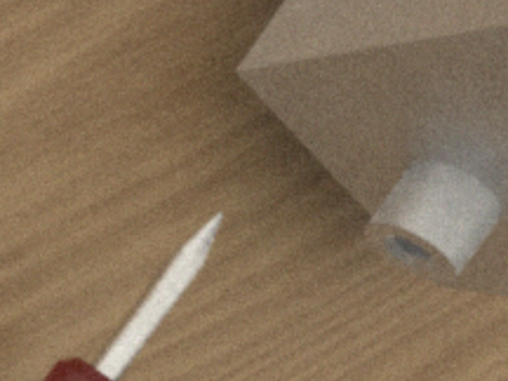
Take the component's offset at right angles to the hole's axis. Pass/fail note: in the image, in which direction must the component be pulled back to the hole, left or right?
Right
